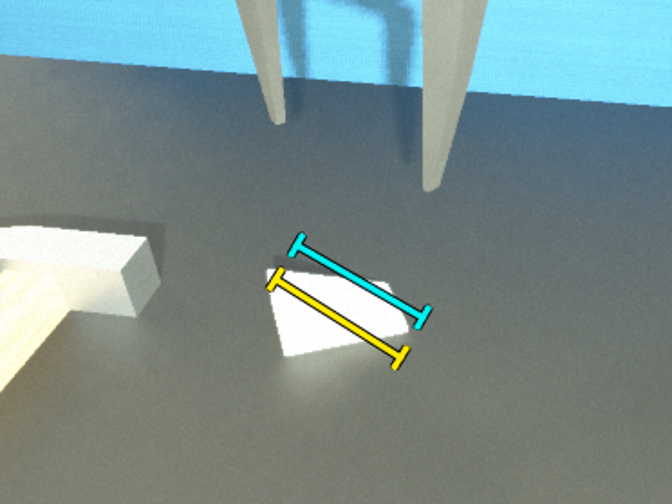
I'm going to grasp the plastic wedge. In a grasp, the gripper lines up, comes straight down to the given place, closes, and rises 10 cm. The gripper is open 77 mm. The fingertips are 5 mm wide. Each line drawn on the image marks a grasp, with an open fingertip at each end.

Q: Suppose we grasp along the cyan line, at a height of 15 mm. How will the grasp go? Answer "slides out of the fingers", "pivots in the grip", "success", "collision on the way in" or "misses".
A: misses
